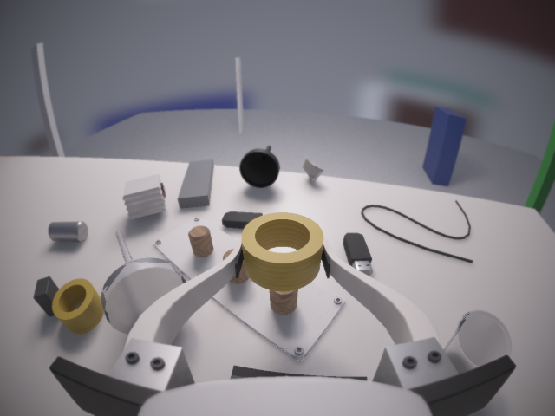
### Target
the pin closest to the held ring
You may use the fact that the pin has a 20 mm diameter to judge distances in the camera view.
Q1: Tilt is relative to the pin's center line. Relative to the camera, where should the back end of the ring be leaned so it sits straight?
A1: Toward the camera
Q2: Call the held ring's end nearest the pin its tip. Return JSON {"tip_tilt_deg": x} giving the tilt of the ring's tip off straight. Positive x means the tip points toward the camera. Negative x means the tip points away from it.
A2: {"tip_tilt_deg": 2}
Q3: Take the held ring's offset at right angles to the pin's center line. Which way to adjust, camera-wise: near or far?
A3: Far.
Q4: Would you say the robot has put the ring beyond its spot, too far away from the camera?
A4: No
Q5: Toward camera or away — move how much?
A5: 7 mm away from the camera.
